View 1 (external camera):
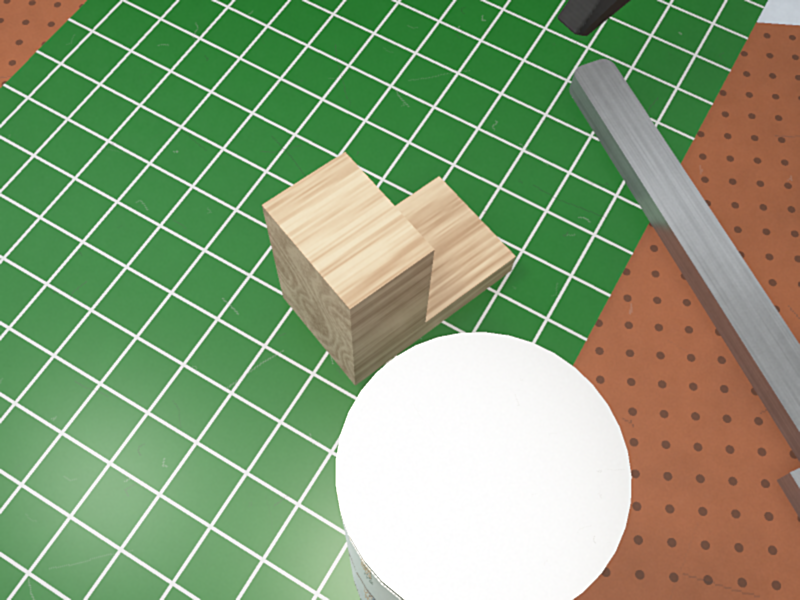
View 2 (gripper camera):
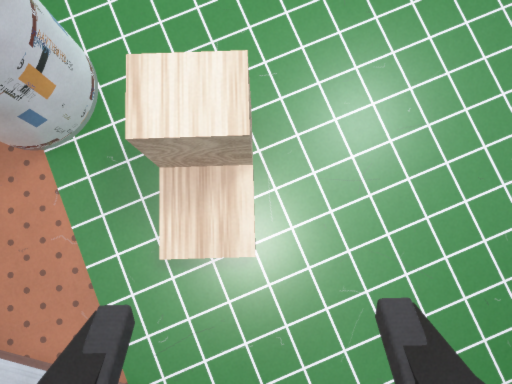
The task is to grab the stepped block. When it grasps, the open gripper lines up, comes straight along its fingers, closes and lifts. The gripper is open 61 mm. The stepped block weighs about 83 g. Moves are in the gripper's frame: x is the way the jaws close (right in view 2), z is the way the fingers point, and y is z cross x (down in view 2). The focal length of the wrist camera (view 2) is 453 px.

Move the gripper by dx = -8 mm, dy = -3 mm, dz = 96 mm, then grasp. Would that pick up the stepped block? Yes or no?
No
